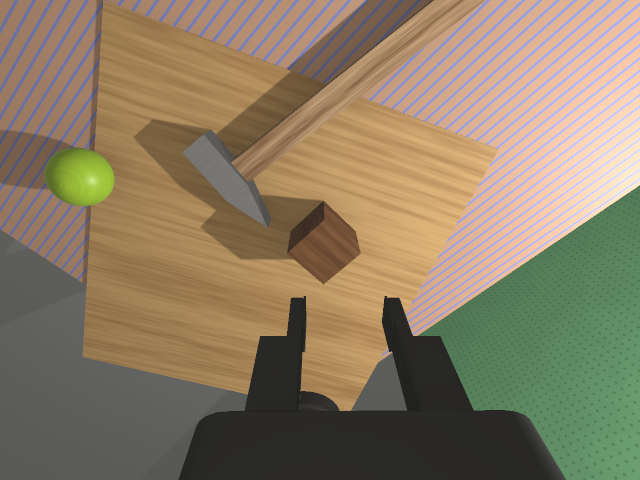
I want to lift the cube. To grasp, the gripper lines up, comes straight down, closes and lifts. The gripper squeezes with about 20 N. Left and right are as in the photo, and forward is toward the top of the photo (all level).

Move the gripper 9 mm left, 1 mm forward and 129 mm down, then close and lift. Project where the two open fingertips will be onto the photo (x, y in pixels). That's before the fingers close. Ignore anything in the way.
[299, 211] and [346, 211]

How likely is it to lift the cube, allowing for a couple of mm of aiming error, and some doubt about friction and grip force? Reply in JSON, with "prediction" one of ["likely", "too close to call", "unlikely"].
{"prediction": "unlikely"}

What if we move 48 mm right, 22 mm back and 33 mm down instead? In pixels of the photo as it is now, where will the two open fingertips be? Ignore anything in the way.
[385, 304] and [447, 304]

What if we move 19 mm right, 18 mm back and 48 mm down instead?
[338, 286] and [398, 286]

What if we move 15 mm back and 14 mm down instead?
[306, 315] and [375, 314]

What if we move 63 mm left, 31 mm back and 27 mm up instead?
[172, 397] and [254, 397]
